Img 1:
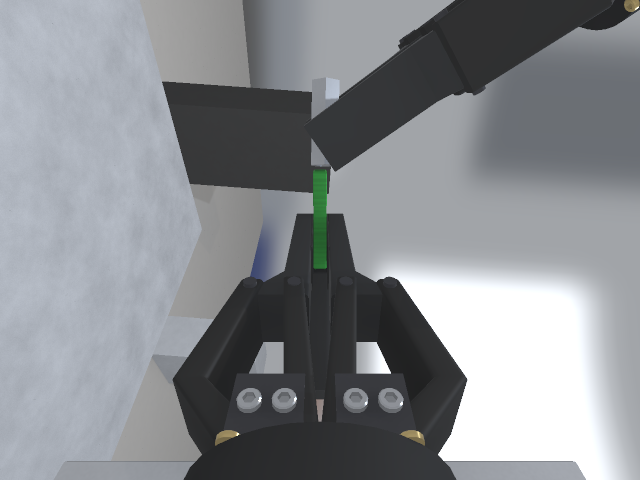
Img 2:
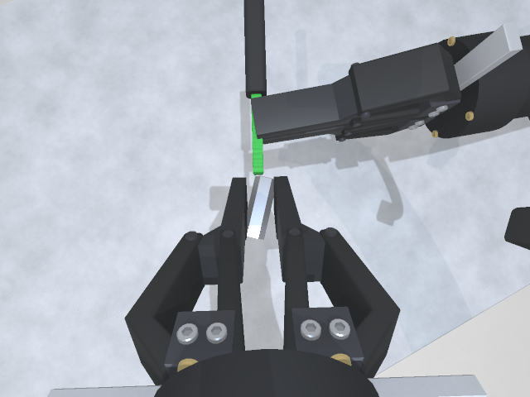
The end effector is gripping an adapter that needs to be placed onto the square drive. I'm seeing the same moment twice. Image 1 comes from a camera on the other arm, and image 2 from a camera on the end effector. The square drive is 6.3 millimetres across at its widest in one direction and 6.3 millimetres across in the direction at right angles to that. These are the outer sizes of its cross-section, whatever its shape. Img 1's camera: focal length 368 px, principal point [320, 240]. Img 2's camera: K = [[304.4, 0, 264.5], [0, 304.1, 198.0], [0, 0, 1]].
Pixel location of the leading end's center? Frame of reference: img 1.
[324, 165]
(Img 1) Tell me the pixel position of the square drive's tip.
[319, 170]
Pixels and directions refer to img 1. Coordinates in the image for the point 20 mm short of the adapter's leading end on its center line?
[325, 119]
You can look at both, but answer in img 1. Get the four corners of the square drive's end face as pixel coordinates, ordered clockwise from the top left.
[314, 169], [325, 169], [325, 171], [314, 171]
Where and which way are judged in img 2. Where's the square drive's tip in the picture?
[258, 174]
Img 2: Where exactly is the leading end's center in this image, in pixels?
[266, 178]
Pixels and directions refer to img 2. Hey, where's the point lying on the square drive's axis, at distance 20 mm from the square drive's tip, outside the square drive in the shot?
[259, 207]
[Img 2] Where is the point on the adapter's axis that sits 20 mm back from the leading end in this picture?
[258, 211]
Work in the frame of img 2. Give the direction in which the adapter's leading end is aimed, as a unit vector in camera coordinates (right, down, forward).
[0.22, -0.97, 0.10]
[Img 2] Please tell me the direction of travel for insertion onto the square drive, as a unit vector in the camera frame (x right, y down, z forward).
[-0.03, -1.00, 0.09]
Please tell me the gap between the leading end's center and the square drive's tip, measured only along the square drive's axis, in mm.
2.9
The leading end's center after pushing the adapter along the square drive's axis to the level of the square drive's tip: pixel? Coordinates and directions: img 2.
[266, 173]
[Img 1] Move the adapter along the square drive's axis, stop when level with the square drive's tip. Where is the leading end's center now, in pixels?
[324, 172]
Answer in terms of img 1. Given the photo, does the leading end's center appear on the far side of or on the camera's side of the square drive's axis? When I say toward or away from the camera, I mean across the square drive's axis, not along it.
camera's side
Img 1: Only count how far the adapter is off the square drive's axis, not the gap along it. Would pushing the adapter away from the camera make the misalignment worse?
No
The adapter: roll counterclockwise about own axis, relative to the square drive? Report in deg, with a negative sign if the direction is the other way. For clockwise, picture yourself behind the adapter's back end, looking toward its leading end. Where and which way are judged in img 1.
-29.7
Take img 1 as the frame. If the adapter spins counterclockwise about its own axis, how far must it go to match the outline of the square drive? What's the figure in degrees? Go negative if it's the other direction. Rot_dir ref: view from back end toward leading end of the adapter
29.7
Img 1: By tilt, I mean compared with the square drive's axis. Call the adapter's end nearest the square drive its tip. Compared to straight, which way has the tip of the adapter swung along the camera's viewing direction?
Toward the camera
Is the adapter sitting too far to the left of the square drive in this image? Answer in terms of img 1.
No
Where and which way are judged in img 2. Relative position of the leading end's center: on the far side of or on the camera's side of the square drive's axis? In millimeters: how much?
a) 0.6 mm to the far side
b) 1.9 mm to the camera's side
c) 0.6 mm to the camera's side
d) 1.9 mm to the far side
b
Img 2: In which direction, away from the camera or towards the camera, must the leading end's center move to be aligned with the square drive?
away
